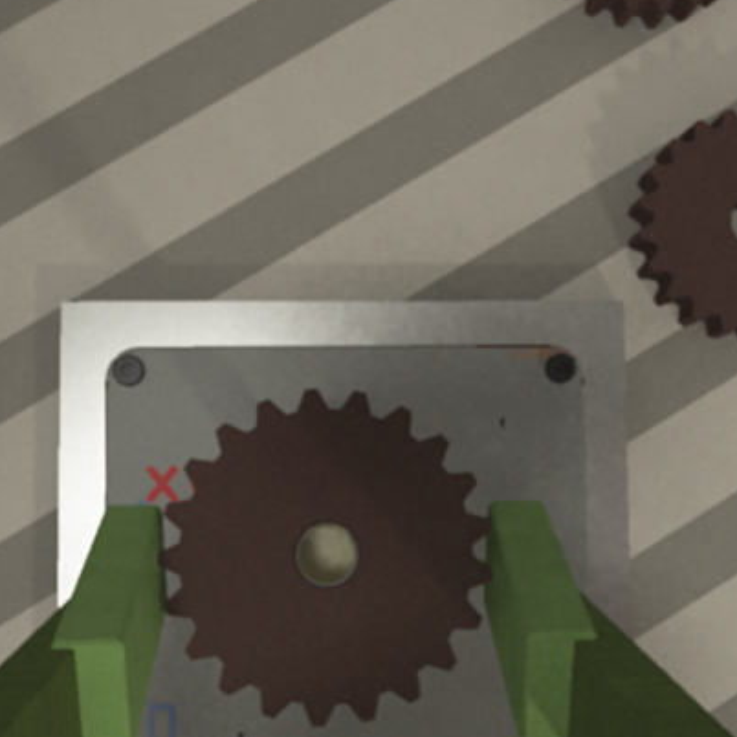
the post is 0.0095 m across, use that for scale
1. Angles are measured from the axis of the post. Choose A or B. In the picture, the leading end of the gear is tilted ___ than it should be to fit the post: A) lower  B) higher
A
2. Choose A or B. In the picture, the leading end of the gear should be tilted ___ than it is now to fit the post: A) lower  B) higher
B
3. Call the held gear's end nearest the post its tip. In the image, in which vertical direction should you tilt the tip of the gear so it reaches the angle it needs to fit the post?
Up
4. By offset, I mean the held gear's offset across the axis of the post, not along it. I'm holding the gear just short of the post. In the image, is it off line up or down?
up
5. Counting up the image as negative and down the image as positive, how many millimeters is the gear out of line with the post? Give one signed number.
-0.8 mm
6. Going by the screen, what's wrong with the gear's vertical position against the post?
It's high
